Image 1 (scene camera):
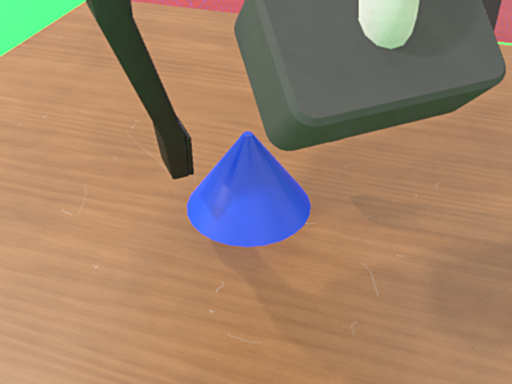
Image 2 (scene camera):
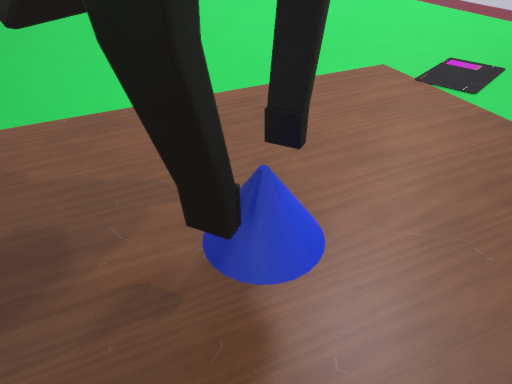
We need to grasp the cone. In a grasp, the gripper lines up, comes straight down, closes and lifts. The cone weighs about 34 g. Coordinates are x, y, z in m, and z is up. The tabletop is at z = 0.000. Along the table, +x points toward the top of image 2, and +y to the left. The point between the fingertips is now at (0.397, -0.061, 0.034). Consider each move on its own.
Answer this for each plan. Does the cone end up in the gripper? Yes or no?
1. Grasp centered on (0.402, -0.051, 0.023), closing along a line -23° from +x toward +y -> No
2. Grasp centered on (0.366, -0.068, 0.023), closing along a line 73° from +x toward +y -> No
